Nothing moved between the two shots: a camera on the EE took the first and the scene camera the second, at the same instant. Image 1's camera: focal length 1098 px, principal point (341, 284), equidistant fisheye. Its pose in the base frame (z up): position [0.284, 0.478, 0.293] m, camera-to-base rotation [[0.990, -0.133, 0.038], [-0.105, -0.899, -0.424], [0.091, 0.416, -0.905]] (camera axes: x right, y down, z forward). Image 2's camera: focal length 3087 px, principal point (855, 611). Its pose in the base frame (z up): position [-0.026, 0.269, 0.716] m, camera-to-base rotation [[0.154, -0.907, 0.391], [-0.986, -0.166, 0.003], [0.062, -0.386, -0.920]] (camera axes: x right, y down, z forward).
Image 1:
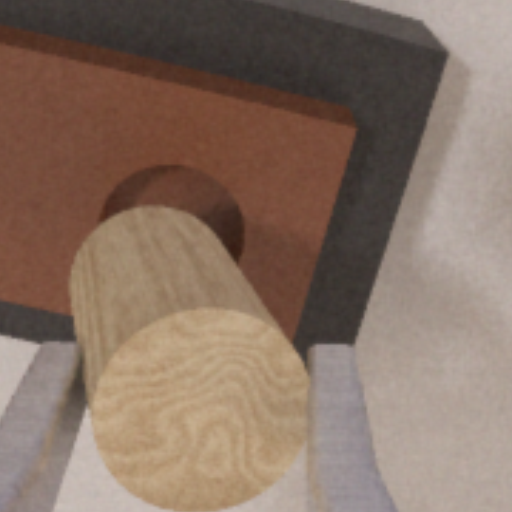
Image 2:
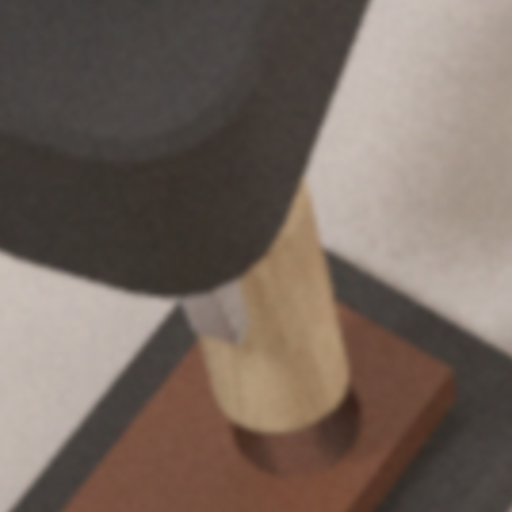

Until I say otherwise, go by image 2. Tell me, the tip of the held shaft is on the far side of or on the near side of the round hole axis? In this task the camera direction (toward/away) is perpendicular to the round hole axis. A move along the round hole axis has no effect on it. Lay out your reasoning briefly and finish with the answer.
Image 2: leading end at (281, 379), round hole at (296, 419)
Image 1: leading end at (151, 286), round hole at (170, 235)
Let g be the gap along the axis, d the offset away from image 2's camera, and s the offset to the right in image 2
s ≈ -1.2 mm
In image 2 it looks 9.0 mm out along the axis: 0.45 g + 0.89 d = 9.0
In image 1 it looks 9.3 mm out along the axis: 0.38 g - 0.61 d + 0.69 s = 9.3
Solving: g = 23.7 mm, d = -1.9 mm
So: Near side
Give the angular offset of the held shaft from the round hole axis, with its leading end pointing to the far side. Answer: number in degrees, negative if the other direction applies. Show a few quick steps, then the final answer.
If it were straight, the held shaft would be seen about 28° from end-on
It's seen about 41° from end-on
Its rear end leans 41 - 28 = 13° to the far side, so its leading end points to the near side
So: -13
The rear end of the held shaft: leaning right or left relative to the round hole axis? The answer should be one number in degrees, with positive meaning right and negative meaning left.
0
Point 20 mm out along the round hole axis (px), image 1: (165, 277)
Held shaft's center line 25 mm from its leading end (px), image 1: (170, 334)
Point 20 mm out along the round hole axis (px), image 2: (286, 378)
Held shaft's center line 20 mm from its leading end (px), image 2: (266, 318)
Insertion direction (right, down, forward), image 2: [-0.06, 0.39, 0.92]
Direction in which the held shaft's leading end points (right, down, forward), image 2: [0.00, 0.58, 0.82]
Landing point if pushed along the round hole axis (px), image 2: (292, 427)
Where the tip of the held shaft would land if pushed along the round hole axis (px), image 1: (159, 235)
